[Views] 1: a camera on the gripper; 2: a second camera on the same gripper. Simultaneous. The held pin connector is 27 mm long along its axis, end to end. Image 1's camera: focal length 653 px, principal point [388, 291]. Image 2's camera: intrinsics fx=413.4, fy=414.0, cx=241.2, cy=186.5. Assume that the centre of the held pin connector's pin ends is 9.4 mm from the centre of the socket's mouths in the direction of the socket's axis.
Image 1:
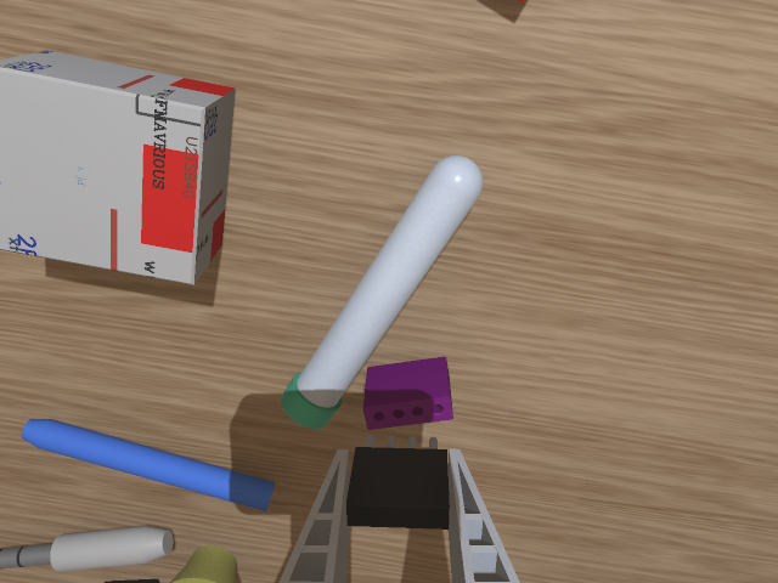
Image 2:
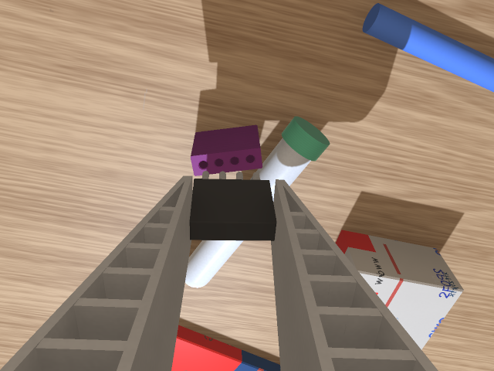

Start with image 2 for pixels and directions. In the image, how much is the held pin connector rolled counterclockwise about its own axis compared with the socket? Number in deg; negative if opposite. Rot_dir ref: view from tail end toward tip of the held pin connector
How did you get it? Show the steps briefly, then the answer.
Across its tip, its midline runs from [202, 173] to [259, 174]
Matched to the socket, that would run from [203, 177] to [259, 170]
So it's rolled about 10° clockwise
Answer: -10

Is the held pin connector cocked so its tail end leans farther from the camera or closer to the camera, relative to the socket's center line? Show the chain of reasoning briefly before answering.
If it were straight, the held pin connector would be seen about 29° from end-on
It's seen about 32° from end-on
Its tail end leans 32 - 29 = 3° farther from the camera, so its tip points closer to the camera
Answer: farther

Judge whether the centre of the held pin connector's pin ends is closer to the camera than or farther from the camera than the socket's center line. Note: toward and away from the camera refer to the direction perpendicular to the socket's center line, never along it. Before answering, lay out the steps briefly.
Image 2: tip at [231, 174], socket at [226, 162]
Image 1: tip at [402, 439], socket at [408, 413]
Let g be the gap along the axis, d the offset away from image 2's camera, and s the offset to the right in image 2
s ≈ 1.4 mm
In image 2 it looks 3.6 mm out along the axis: 0.46 g + 0.89 d - 0.01 s = 3.6
In image 1 it looks 6.3 mm out along the axis: 0.6 g - 0.8 d + 0.02 s = 6.3
Solving: g = 9.4 mm, d = -0.8 mm
Answer: closer
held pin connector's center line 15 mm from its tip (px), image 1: [399, 479]
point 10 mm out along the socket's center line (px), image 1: [407, 438]
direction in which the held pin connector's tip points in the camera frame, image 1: [0.05, -0.39, 0.92]
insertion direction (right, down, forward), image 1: [0.03, -0.44, 0.90]
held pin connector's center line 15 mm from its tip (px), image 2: [232, 203]
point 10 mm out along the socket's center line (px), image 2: [226, 177]
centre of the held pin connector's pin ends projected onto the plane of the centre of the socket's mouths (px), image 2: [231, 160]
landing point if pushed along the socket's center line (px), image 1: [402, 416]
